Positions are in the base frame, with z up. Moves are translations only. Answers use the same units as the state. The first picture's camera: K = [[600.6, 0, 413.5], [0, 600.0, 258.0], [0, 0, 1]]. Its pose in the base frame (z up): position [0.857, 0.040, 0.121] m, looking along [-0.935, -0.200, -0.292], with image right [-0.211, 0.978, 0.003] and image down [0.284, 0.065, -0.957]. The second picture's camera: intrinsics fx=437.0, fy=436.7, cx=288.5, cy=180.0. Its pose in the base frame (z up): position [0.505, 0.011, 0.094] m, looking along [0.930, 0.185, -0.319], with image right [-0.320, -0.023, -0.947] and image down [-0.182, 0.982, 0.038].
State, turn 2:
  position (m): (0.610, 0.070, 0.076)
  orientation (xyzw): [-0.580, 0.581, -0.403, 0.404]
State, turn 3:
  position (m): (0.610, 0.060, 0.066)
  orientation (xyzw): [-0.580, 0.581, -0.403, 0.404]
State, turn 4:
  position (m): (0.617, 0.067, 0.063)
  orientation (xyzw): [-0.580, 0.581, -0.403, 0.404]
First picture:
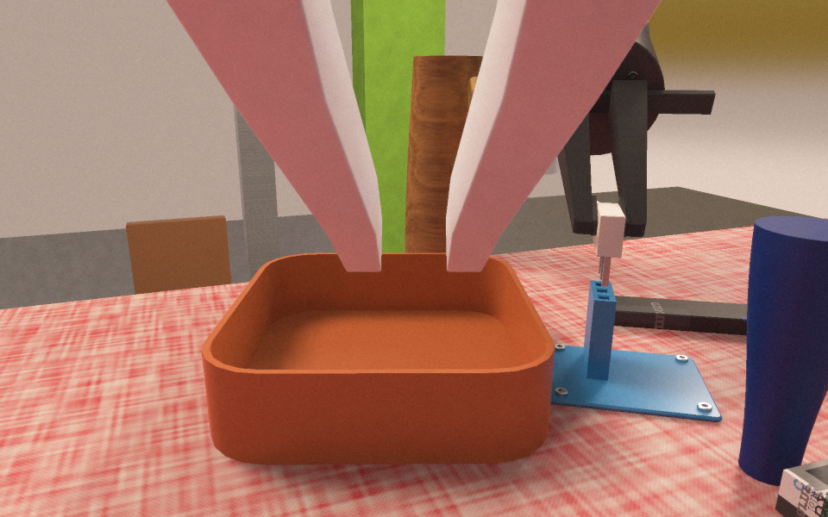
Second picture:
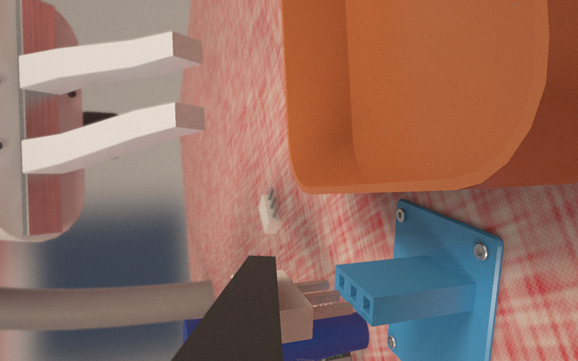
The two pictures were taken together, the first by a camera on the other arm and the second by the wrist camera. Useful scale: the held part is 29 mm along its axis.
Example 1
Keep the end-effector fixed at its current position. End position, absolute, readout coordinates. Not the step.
(0.617, 0.067, 0.063)
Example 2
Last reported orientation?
[-0.580, 0.581, -0.403, 0.404]
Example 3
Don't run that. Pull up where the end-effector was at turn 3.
(0.610, 0.060, 0.066)
